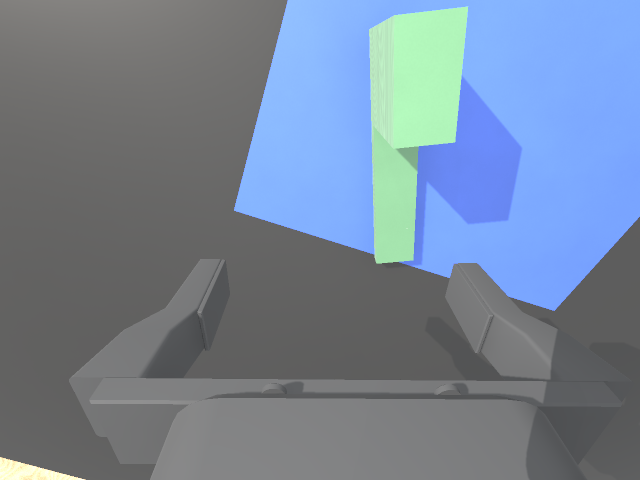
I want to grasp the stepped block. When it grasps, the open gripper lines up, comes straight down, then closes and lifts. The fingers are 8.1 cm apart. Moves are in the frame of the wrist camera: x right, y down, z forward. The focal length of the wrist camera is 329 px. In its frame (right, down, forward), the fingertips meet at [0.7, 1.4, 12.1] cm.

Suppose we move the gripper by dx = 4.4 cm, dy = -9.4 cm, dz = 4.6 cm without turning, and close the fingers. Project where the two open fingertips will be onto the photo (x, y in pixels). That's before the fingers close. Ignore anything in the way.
[340, 81] and [498, 85]

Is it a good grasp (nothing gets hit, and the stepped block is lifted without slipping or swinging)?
Yes.

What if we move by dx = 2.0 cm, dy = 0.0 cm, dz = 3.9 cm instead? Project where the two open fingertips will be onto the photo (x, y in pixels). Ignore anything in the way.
[291, 268] and [458, 270]

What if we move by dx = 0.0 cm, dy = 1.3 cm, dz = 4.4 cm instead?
[252, 293] and [414, 295]

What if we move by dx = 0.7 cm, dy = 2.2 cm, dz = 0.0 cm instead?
[247, 337] and [468, 339]

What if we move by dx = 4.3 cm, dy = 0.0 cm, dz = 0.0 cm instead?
[346, 277] and [565, 280]

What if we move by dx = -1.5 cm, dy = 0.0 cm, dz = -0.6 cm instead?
[179, 279] and [412, 282]

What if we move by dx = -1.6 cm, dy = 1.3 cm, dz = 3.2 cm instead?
[212, 298] and [387, 300]
